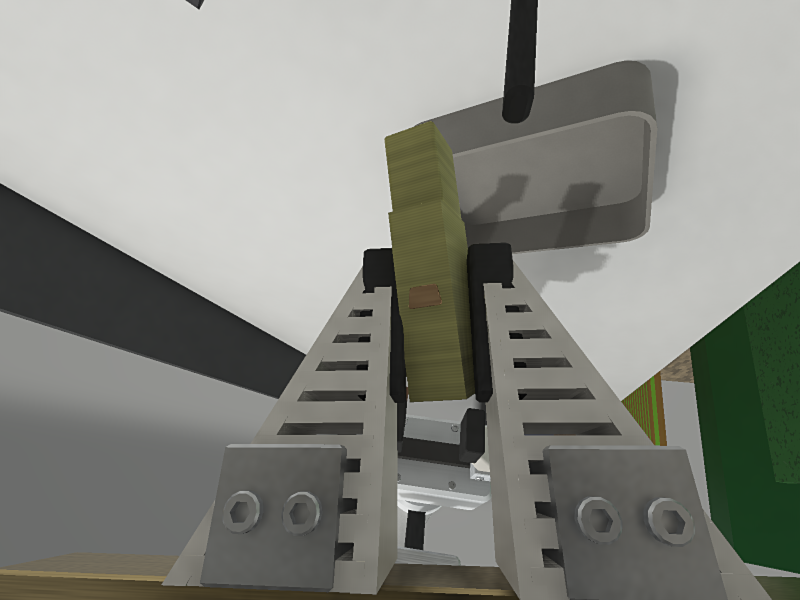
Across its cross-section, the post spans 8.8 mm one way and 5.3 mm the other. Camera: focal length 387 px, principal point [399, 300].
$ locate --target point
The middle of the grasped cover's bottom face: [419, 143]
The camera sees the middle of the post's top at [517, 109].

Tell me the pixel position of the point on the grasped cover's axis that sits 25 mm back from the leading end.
[434, 261]

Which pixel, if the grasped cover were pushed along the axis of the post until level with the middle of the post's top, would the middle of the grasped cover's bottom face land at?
[422, 127]

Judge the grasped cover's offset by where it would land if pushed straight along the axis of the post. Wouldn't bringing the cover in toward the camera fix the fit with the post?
Yes

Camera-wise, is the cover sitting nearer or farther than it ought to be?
farther

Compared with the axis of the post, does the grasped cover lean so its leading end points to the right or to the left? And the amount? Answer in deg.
left, 14°

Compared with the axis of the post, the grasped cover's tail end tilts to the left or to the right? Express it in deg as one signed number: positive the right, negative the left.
14

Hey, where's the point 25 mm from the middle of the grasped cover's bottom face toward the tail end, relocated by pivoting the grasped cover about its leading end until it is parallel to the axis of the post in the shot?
[400, 248]

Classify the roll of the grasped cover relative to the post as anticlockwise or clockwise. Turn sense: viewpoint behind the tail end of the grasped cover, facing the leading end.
anticlockwise

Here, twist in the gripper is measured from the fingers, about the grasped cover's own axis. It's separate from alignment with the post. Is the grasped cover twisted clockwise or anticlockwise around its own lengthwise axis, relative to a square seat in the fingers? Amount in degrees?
anticlockwise, 18°

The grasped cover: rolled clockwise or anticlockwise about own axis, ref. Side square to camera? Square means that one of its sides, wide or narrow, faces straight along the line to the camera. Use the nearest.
anticlockwise

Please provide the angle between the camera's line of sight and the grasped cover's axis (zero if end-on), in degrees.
62°

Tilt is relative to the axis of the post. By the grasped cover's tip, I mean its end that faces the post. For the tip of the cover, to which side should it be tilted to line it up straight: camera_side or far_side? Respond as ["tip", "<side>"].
["tip", "far_side"]

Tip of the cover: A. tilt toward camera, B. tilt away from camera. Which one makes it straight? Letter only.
B

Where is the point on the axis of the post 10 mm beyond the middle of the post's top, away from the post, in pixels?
[514, 149]
